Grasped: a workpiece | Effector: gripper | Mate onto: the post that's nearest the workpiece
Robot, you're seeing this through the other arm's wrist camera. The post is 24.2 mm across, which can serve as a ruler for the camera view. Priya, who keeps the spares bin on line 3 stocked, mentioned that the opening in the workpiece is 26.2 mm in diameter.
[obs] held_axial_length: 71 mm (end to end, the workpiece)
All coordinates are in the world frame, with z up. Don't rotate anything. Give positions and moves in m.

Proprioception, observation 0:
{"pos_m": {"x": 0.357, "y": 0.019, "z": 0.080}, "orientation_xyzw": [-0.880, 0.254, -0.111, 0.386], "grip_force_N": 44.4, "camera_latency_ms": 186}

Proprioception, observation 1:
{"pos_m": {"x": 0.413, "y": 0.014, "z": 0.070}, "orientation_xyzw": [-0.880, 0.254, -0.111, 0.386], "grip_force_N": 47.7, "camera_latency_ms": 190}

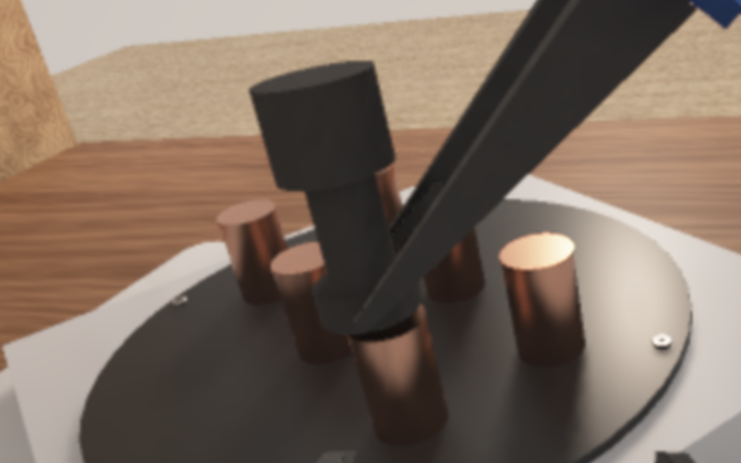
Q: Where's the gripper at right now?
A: {"x": 0.413, "y": 0.014, "z": 0.070}
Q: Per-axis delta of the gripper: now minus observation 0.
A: {"x": 0.056, "y": -0.005, "z": -0.010}
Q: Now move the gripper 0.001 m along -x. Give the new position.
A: {"x": 0.412, "y": 0.014, "z": 0.070}
